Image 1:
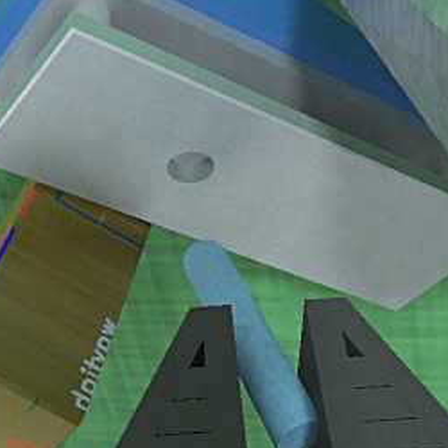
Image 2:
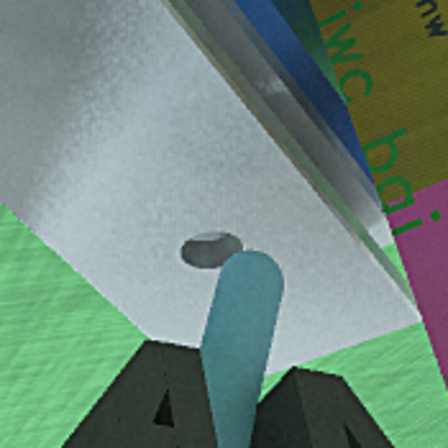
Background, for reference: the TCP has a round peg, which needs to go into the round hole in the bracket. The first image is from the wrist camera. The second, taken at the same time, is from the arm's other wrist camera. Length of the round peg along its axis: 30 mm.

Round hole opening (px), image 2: (211, 250)
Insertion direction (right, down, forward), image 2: [-0.05, -0.69, 0.72]
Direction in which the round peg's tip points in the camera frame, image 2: [0.29, -0.63, 0.72]
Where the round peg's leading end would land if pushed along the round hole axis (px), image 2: (246, 201)
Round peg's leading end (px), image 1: (198, 246)
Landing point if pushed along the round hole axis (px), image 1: (194, 206)
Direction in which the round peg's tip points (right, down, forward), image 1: [-0.37, -0.56, 0.74]
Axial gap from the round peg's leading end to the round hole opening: 7 mm

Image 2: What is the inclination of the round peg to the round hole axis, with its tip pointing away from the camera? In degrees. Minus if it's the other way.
6

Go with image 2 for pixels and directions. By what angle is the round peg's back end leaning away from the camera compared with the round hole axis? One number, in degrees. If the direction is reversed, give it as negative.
-6

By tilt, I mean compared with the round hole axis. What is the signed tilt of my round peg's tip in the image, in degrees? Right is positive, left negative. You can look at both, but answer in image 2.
19°

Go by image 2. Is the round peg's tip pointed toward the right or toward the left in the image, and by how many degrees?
Toward the right, 19°
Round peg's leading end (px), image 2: (257, 258)
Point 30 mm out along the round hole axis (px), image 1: (206, 374)
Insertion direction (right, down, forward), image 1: [-0.05, -0.68, 0.73]

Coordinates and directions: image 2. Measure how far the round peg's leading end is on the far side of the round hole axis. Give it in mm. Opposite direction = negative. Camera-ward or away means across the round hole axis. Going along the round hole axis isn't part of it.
-7
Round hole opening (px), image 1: (190, 167)
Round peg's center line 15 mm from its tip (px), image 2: (224, 391)
